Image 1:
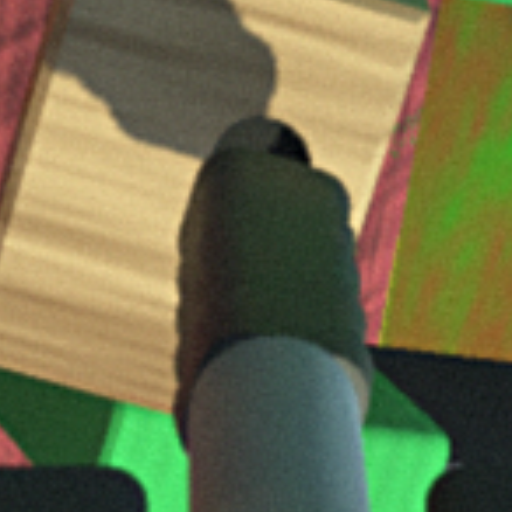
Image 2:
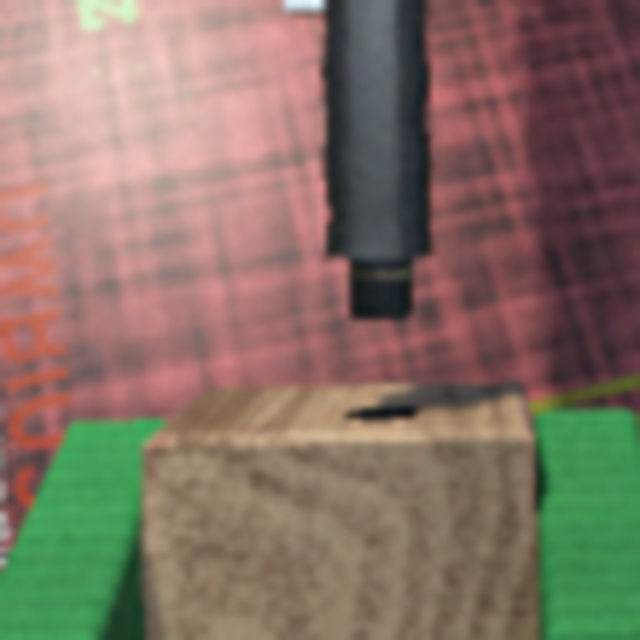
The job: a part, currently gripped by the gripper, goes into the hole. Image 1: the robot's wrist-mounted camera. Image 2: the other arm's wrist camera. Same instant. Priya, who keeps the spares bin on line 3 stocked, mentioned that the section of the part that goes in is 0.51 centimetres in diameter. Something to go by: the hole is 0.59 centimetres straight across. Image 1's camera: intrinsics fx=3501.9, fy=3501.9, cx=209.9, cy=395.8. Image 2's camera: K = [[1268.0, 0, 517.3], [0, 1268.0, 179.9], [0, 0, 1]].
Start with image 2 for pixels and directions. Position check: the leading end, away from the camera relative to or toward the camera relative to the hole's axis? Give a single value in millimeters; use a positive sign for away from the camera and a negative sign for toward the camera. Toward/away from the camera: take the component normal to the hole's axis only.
0.0
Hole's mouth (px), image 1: (261, 165)
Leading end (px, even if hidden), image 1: (262, 201)
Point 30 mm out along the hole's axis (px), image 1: (268, 319)
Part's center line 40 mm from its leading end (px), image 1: (274, 435)
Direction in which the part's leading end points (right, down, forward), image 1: [0.00, -0.34, 0.94]
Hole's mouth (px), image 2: (383, 413)
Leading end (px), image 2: (381, 317)
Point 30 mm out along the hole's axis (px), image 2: (376, 39)
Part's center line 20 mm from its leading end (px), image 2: (377, 68)
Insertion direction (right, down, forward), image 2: [0.02, 1.00, 0.01]
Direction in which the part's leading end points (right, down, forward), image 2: [0.02, 1.00, 0.01]
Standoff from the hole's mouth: 7.7 mm
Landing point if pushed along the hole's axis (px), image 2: (383, 413)
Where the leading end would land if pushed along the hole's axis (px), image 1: (261, 165)

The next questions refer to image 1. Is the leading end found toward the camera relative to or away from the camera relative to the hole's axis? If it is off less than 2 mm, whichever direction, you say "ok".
ok

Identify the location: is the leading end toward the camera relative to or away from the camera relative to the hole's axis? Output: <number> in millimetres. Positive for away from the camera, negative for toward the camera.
0.0
